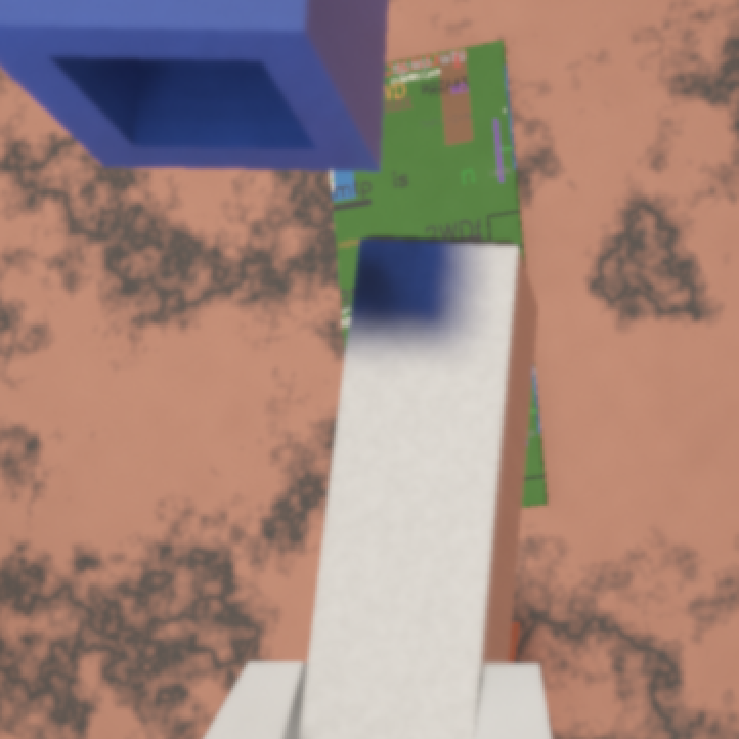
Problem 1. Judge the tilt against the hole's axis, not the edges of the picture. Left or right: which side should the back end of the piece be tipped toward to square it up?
Right

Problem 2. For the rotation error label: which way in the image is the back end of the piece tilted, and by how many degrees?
Left, 3.7°

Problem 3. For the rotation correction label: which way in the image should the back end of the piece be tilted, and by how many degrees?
Right, 3.7°

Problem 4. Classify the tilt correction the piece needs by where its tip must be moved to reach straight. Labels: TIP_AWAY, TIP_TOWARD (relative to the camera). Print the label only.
TIP_TOWARD

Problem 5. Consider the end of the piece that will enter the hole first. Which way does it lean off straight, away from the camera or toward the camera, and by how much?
Away from the camera, 3.9°

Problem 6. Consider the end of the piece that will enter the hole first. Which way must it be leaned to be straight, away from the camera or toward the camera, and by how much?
Toward the camera, 3.9°

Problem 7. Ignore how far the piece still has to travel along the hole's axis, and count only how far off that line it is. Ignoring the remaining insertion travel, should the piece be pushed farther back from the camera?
No.

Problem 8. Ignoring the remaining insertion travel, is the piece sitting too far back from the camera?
Yes.

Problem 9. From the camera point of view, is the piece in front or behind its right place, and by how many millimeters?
Behind, 19.7 mm

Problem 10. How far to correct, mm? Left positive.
22.0 mm
